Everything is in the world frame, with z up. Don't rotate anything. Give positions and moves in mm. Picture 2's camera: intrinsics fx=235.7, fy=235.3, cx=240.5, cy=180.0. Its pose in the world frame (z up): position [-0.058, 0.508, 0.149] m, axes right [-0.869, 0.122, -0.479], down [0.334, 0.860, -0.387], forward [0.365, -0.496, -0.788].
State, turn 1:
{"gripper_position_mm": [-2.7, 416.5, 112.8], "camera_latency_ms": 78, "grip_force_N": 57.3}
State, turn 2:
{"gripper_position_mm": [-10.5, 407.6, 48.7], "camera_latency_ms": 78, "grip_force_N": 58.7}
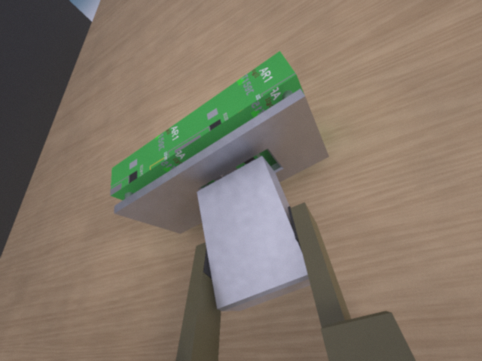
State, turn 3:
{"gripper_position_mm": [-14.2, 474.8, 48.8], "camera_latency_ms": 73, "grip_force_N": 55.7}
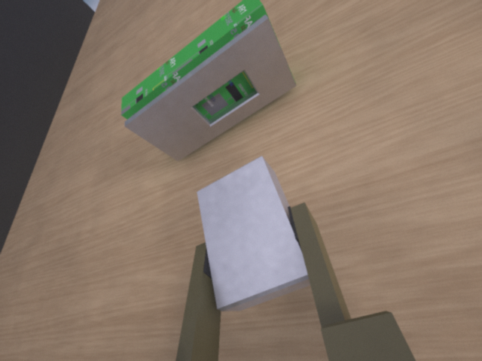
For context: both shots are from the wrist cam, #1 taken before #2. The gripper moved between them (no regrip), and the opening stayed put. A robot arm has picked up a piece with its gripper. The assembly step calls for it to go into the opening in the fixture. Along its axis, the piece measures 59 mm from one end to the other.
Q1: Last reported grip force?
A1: 55.7 N
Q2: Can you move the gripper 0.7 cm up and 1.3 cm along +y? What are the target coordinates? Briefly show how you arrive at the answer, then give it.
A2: Now at [-14.2, 474.8, 48.8]
Move by [0.0, 13.0, 7.0]
x: -14.2 + 0.0 = -14.2
y: 474.8 + 13.0 = 487.8
z: 48.8 + 7.0 = 55.8
=> [-14.2, 487.8, 55.8]
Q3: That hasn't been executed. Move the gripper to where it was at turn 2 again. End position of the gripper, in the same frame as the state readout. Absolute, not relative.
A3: [-10.5, 407.6, 48.7]
